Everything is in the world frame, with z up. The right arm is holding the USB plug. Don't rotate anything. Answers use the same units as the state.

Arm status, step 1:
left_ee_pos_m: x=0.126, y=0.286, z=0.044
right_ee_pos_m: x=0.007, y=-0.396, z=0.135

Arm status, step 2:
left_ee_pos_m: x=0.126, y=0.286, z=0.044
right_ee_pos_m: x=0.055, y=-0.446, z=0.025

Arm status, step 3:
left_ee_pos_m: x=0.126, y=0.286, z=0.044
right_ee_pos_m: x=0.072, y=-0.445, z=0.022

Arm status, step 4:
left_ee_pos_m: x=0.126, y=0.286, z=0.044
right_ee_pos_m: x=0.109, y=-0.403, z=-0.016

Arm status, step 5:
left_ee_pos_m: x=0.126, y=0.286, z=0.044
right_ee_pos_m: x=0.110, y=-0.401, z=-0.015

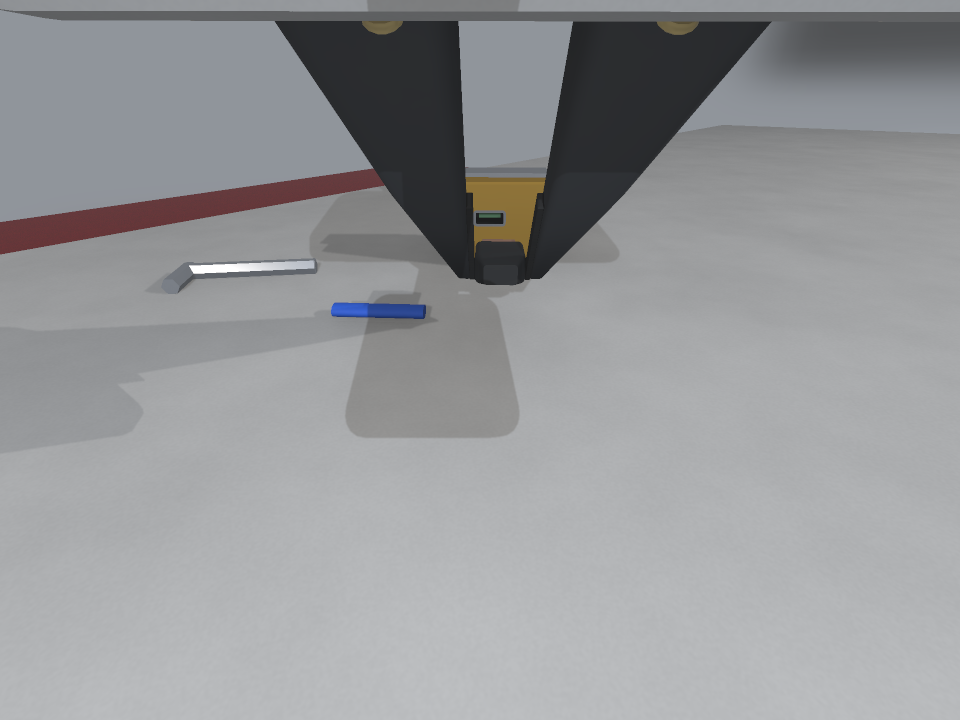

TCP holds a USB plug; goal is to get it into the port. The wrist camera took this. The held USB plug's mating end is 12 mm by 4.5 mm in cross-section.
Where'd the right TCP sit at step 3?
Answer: x=0.072, y=-0.445, z=0.022
